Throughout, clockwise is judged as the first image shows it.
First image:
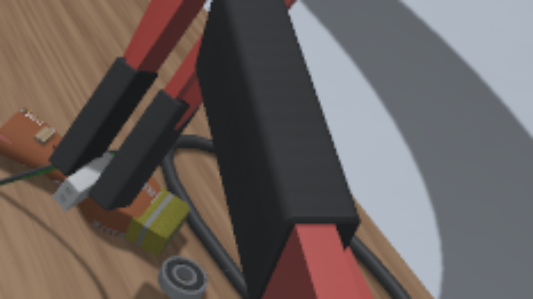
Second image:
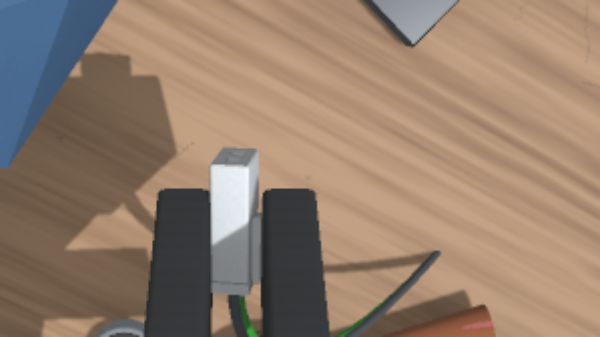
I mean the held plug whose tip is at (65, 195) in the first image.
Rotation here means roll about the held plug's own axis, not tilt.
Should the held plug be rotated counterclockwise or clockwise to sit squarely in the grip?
counterclockwise
